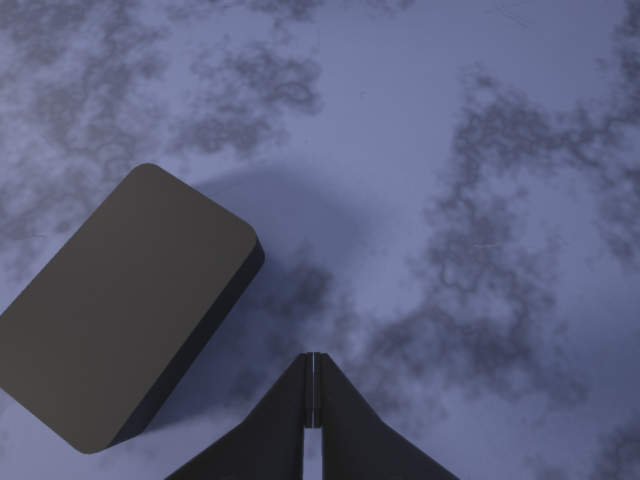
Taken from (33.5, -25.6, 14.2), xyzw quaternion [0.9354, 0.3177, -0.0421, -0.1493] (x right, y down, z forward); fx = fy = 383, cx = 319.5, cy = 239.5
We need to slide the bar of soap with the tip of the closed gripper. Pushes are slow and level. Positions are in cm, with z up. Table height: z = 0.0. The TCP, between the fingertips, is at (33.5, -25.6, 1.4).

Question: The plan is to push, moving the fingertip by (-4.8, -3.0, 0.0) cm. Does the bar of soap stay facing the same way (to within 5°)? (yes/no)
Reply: no

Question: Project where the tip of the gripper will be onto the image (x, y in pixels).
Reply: (136, 344)
